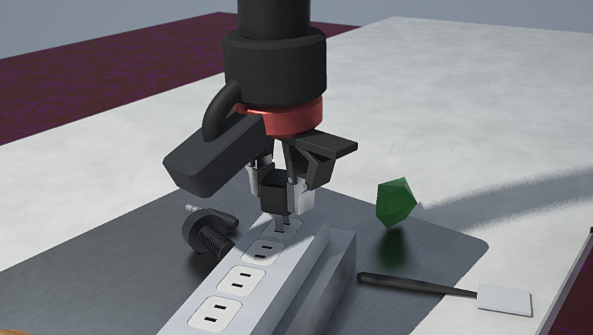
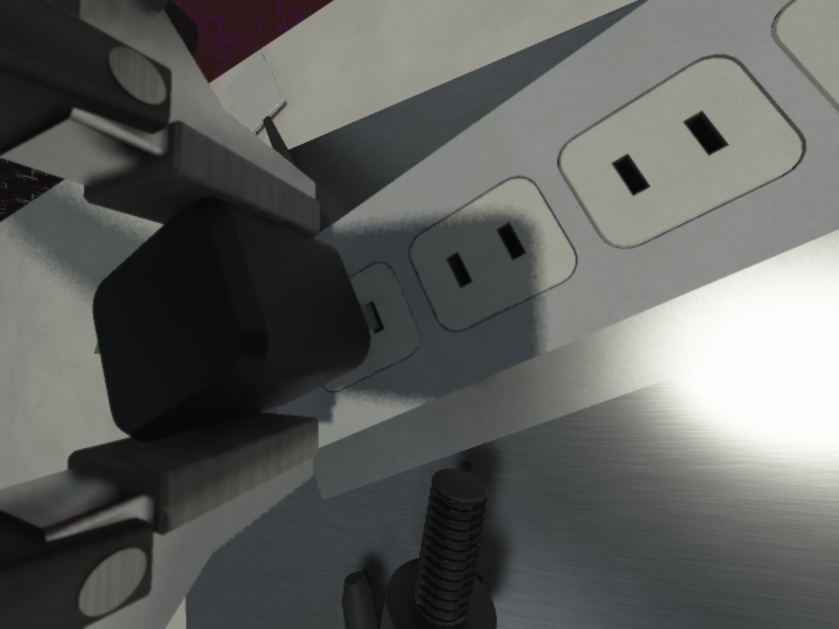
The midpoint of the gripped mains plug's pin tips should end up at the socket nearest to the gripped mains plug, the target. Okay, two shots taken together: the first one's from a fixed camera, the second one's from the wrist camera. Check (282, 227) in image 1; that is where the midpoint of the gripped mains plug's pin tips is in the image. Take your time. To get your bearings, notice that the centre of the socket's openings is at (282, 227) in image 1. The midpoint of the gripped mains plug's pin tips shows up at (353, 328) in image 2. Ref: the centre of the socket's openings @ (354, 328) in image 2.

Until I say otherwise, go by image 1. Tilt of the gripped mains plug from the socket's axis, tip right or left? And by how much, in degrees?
0 degrees
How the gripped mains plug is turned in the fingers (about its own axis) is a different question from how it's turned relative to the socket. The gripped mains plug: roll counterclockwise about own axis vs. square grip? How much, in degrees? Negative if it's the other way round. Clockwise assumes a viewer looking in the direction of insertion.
24
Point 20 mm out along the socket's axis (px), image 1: (281, 205)
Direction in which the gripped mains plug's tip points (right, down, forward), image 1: [0.03, 0.91, 0.41]
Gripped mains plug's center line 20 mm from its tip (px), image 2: (296, 326)
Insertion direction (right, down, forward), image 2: [0.38, 0.06, 0.92]
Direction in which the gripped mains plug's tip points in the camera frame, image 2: [0.38, 0.06, 0.92]
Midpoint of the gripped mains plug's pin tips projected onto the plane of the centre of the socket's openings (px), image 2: (354, 328)
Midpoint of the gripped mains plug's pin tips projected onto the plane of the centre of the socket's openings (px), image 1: (282, 227)
